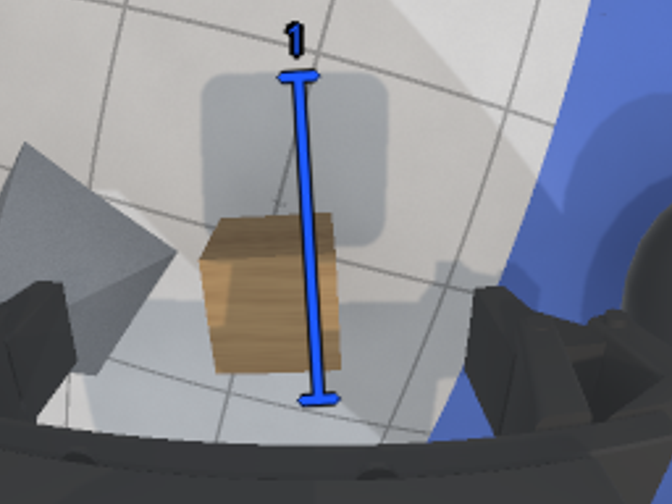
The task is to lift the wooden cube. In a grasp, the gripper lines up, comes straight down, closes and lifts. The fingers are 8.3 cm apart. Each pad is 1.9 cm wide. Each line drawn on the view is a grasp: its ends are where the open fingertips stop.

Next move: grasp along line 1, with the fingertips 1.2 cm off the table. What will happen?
It's held firmly, and lifts cleanly.
